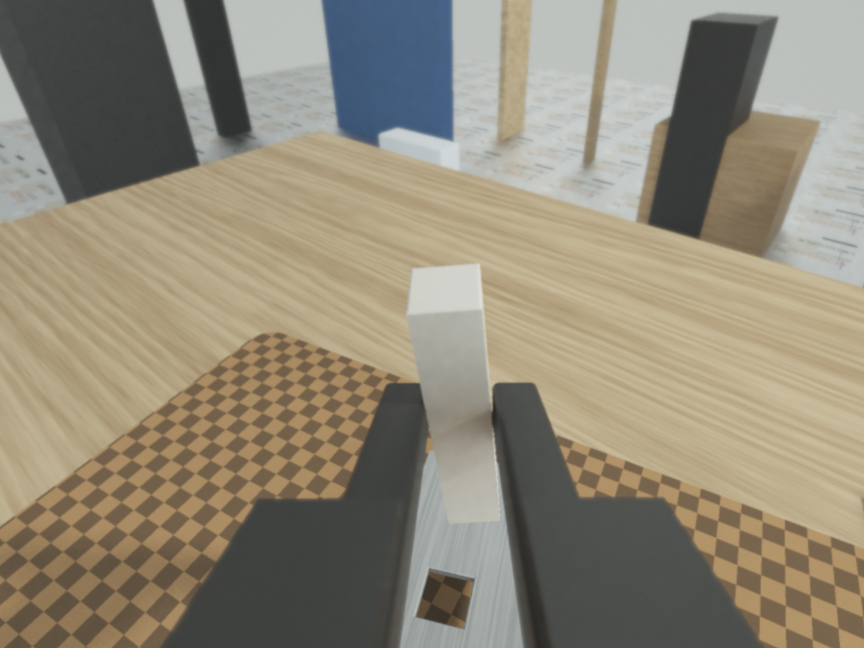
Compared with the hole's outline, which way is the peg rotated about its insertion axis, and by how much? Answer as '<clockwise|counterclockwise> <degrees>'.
counterclockwise 13
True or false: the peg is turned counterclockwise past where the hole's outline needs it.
True
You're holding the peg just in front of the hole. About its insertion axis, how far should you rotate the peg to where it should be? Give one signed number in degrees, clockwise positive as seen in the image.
+13°
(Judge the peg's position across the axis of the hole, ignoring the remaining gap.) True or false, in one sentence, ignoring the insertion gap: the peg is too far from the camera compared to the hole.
True, it is too far from the camera.
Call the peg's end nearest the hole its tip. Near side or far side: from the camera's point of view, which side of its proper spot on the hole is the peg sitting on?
Far side
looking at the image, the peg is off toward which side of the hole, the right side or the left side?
the right side
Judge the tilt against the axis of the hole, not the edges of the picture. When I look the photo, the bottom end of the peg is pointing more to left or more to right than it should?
right
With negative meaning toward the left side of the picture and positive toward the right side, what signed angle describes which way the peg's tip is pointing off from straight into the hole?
+5°
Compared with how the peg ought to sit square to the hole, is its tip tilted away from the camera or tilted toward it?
Away from the camera
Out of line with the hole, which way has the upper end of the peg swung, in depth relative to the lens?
Toward the lens
